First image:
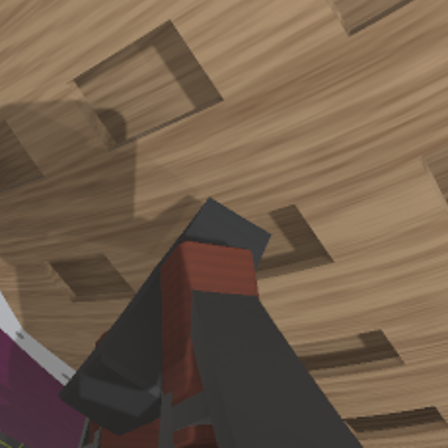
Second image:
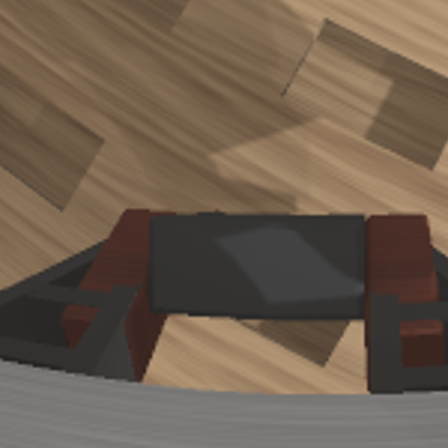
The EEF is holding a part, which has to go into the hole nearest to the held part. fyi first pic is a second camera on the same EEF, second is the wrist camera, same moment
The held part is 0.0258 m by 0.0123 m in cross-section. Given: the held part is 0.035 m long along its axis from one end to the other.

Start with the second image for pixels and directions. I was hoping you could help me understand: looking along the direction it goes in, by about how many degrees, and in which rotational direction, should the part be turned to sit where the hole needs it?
29° clockwise
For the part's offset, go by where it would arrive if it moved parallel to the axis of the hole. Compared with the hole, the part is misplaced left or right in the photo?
Right
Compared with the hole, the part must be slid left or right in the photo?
Left
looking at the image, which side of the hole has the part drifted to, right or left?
right
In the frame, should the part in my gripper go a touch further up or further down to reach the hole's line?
down
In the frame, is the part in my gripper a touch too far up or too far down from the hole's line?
up
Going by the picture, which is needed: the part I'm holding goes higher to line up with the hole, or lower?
lower
